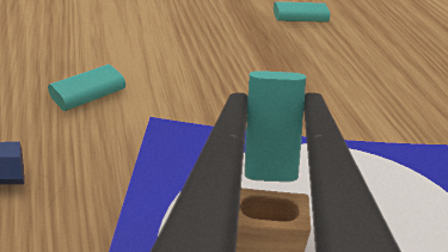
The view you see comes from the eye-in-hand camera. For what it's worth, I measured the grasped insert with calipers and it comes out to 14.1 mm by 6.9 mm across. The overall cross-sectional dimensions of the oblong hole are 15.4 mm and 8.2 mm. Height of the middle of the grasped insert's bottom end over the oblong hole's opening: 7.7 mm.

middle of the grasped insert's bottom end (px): [271, 175]
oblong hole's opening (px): [269, 208]
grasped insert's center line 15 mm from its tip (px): [274, 123]
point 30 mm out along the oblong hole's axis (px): [287, 123]
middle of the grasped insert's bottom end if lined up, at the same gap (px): [273, 188]
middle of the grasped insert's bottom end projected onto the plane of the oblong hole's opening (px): [267, 195]
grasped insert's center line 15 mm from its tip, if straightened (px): [279, 133]

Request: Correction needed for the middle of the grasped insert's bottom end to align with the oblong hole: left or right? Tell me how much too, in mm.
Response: 1 mm right

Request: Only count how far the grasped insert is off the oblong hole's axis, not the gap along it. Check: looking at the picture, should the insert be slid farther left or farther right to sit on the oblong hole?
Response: Farther right

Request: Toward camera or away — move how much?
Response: 5 mm toward the camera.

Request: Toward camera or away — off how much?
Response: 5 mm away from the camera.

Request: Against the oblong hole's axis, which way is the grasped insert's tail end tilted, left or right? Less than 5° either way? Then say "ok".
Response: left

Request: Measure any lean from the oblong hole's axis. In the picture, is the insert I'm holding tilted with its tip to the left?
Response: No

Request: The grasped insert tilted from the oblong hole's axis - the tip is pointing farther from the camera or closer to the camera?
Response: closer

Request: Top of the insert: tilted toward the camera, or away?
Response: Away
